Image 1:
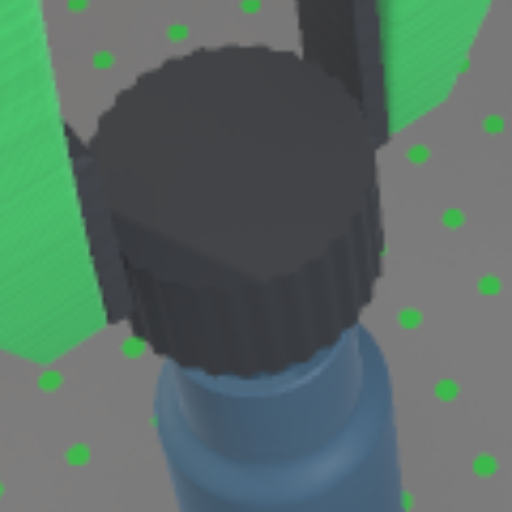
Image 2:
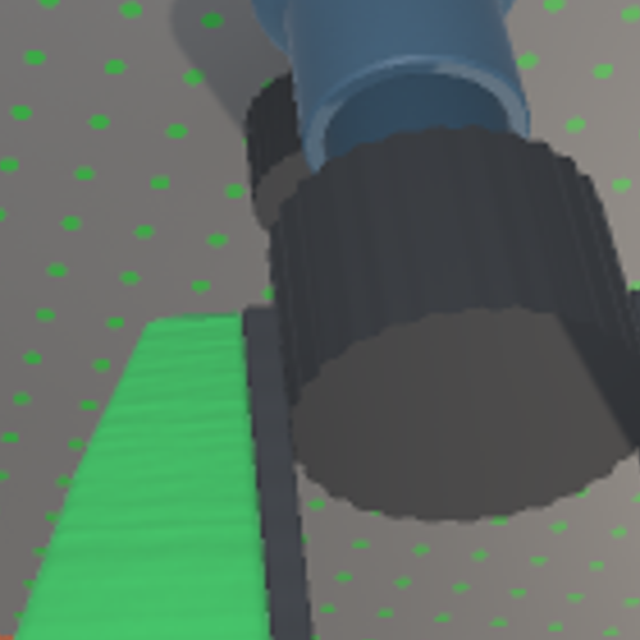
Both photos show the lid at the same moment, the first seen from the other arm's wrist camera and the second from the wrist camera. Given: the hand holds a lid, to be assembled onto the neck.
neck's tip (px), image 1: (255, 308)
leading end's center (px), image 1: (246, 253)
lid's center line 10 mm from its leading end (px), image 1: (233, 186)
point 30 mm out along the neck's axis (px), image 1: (217, 105)
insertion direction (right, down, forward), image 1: [0.05, 0.64, 0.77]
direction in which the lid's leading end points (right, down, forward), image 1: [0.05, 0.64, 0.77]
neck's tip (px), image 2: (416, 138)
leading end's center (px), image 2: (435, 239)
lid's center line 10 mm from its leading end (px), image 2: (461, 370)
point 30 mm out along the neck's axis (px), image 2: (497, 543)
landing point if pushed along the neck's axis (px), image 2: (415, 139)
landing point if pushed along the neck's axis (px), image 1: (256, 306)
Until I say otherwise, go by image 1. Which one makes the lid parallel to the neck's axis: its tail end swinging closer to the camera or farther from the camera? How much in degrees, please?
0°
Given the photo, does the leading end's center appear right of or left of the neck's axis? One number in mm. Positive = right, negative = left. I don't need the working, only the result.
0
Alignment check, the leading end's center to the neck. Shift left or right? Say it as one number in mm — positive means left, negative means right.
0
